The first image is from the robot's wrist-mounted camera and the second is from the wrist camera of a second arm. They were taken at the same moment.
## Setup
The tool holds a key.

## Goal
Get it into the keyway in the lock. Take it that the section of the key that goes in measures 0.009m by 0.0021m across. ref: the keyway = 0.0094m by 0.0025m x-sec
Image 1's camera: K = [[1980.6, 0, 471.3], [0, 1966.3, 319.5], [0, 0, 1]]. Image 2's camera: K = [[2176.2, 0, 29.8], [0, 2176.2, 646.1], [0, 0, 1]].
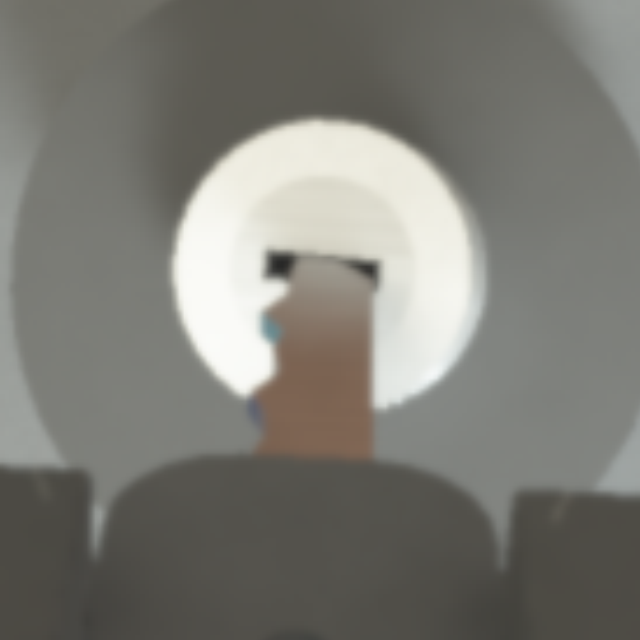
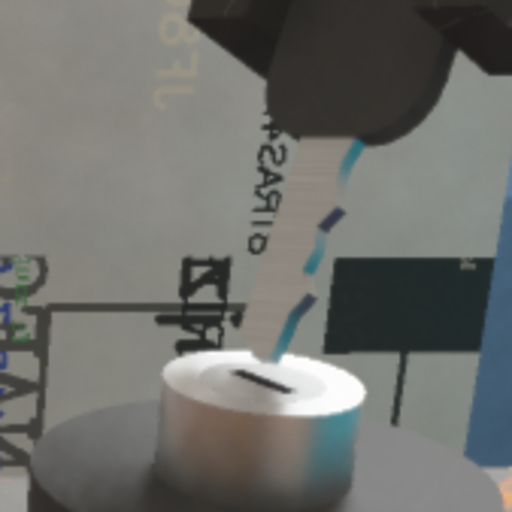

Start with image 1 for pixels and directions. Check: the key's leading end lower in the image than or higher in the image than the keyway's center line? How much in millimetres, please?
0 mm
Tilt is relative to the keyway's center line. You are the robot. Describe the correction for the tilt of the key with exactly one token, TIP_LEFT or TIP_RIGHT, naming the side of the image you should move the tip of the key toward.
TIP_RIGHT
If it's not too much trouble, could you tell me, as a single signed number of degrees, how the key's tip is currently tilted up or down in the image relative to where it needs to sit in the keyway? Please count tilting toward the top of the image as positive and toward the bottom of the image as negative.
+31°
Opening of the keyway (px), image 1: (321, 270)
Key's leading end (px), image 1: (315, 269)
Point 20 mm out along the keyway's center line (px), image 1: (266, 266)
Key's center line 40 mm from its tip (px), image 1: (298, 598)
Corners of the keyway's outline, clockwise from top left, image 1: (265, 248), (382, 260), (378, 292), (261, 279)
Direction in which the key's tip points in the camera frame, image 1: [-0.04, -0.52, 0.85]
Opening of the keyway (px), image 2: (263, 381)
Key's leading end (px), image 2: (265, 361)
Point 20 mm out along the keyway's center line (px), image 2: (282, 212)
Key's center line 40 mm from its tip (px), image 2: (366, 40)
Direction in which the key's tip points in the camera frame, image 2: [-0.30, 0.95, -0.07]
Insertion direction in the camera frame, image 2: [-0.07, 0.90, 0.42]
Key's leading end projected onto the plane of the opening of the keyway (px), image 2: (263, 381)
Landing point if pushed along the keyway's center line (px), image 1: (321, 270)
